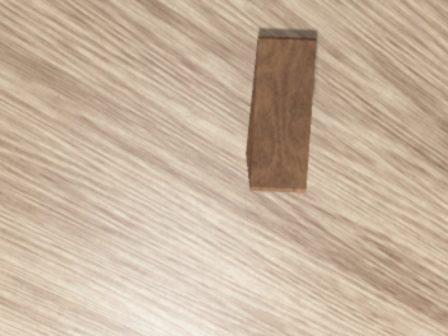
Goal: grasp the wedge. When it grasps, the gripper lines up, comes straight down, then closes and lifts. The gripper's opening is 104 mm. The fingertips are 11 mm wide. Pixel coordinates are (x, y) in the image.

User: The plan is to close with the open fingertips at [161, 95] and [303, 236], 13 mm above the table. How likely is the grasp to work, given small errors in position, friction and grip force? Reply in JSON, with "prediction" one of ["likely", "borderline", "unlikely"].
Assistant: {"prediction": "unlikely"}
